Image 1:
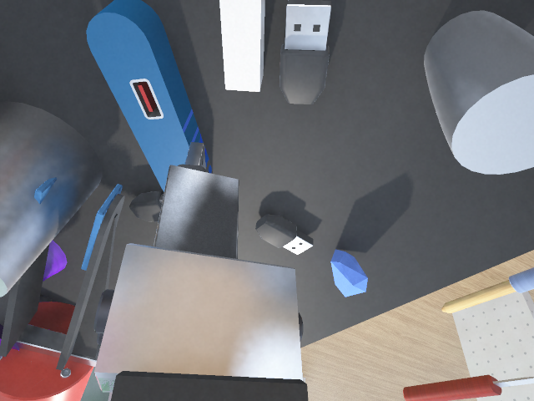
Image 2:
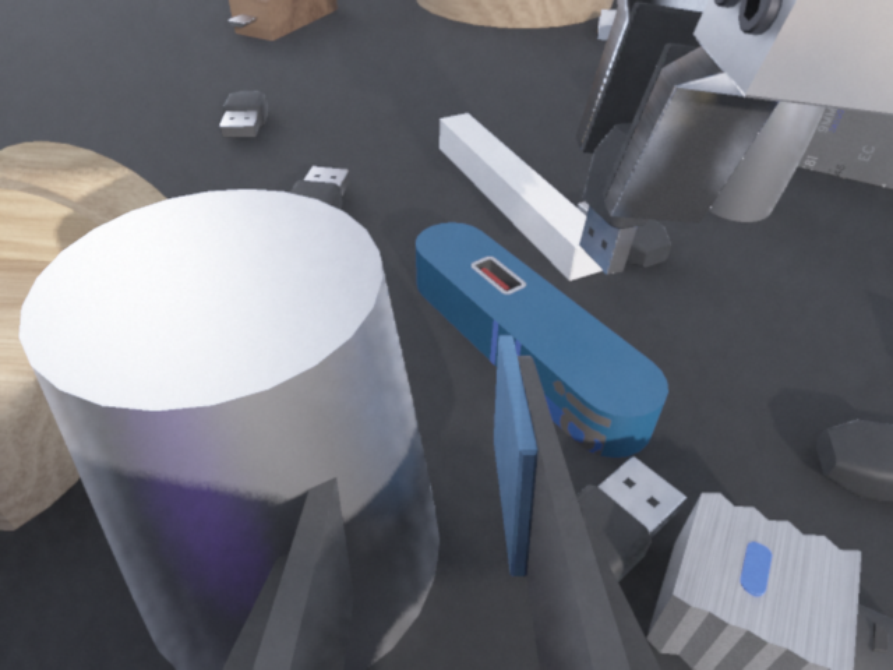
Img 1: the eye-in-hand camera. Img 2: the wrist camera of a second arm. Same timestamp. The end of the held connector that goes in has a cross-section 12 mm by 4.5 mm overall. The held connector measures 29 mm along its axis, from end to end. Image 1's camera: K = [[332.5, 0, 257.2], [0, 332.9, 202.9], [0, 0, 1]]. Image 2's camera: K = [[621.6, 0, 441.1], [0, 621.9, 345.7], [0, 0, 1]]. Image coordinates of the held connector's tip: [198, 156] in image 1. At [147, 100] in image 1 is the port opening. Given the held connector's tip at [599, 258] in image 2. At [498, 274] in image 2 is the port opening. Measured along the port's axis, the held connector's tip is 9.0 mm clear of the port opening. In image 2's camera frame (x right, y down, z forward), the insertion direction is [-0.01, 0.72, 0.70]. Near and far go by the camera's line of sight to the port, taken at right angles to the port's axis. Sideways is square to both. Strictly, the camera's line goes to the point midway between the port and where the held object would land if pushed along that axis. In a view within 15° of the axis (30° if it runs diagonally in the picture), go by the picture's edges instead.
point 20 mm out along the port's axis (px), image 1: [123, 137]
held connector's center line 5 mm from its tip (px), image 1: [196, 166]
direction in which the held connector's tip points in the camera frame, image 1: [0.03, -0.74, 0.68]
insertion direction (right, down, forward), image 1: [0.12, -0.73, 0.67]
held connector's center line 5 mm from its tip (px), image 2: [605, 239]
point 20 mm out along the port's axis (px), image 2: [504, 201]
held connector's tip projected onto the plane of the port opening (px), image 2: [592, 290]
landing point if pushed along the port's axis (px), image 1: [204, 140]

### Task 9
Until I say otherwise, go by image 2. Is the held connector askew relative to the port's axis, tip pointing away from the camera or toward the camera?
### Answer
toward

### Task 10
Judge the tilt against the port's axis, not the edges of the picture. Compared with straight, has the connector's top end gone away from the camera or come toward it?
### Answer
Away

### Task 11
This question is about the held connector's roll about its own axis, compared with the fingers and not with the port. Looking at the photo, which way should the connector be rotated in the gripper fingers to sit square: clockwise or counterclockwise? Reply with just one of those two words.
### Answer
clockwise

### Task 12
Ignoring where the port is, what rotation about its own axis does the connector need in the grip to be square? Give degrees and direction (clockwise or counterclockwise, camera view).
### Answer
15.2° clockwise

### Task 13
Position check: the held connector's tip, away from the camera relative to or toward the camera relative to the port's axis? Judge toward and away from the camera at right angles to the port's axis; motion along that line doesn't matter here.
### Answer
toward

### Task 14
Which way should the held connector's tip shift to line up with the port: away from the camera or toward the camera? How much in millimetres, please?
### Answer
1 mm away

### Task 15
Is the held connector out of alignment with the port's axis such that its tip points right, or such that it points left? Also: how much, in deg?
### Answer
3.5° left

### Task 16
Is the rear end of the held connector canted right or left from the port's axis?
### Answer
right

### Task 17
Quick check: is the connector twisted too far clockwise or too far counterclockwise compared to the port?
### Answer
clockwise

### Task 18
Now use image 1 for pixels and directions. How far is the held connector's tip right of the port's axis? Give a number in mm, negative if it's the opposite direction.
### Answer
22

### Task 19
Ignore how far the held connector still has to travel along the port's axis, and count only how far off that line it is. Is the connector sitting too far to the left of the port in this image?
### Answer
No
